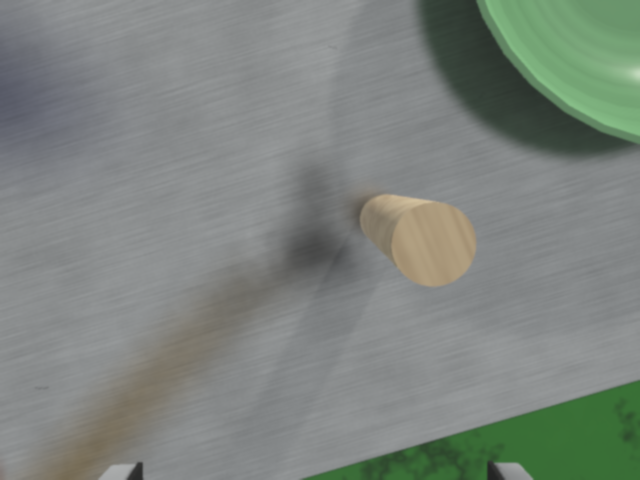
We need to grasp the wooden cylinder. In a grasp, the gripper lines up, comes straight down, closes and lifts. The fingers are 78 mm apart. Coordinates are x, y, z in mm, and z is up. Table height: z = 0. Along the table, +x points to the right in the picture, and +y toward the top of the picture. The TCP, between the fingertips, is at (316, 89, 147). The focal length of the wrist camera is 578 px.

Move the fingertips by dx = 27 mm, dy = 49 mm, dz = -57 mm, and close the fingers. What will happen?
It's held firmly, and lifts cleanly.

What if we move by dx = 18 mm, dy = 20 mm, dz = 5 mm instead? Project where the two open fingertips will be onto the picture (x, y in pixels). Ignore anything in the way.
(216, 401) and (578, 400)

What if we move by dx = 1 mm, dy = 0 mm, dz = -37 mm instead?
(185, 412) and (453, 411)
